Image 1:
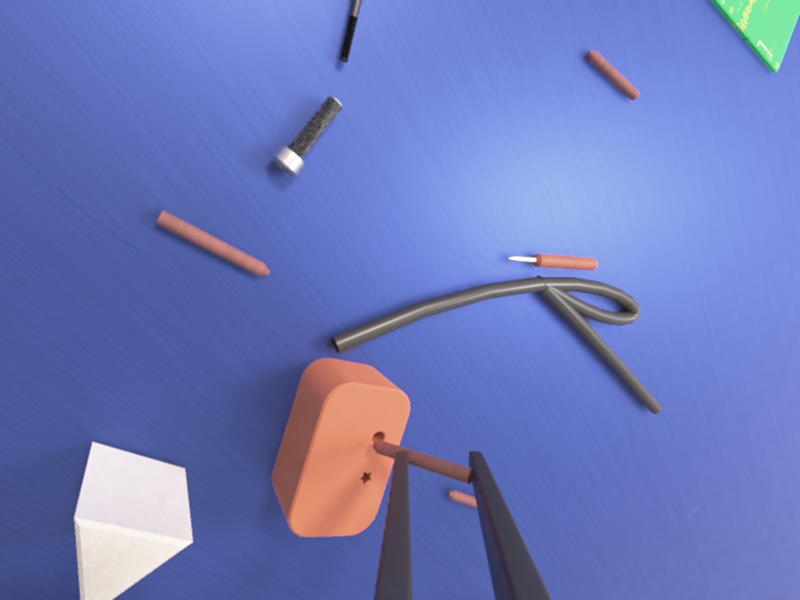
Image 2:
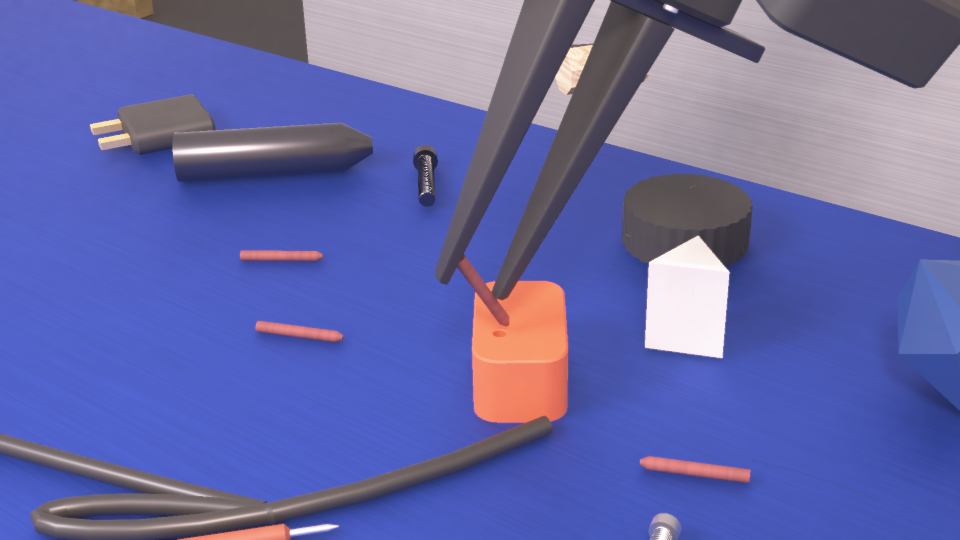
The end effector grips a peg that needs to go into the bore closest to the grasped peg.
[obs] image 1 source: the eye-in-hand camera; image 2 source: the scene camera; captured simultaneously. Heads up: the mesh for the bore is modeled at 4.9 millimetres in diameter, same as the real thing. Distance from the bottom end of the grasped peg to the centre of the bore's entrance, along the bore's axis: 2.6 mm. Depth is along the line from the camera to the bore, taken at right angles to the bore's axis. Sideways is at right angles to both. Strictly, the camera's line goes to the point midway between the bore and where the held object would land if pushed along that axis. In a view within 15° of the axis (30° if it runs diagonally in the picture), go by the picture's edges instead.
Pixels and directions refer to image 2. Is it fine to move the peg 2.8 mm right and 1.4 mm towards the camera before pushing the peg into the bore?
Not yet. That move goes the wrong way. Swing the peg's rear end 26.8° right and 13.0° away from the camera, pivoting on its tip. Shift the peg 2.8 mm left and 1.4 mm towards the camera. Then guide it straight in.

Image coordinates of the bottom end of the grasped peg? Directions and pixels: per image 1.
[373, 445]

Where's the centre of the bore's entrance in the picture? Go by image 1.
[378, 438]

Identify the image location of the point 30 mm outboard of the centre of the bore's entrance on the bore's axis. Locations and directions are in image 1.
[421, 486]

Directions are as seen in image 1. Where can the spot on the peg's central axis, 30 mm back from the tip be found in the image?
[452, 470]

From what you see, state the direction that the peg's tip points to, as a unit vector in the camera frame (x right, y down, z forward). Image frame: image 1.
[-0.84, -0.09, 0.54]

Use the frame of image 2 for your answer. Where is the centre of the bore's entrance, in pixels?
[499, 333]

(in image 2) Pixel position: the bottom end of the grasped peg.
[507, 324]

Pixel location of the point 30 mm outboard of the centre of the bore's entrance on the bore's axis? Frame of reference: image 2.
[498, 260]

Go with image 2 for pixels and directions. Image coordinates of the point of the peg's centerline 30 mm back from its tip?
[467, 270]

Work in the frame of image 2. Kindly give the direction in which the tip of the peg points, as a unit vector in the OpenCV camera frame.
[0.47, 0.65, 0.59]

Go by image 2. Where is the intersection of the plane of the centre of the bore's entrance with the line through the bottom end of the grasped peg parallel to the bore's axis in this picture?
[507, 330]

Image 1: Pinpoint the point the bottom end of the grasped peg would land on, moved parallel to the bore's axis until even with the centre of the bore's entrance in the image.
[370, 441]

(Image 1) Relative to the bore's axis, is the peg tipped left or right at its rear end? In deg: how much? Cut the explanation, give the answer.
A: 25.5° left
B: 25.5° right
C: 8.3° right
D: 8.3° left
B
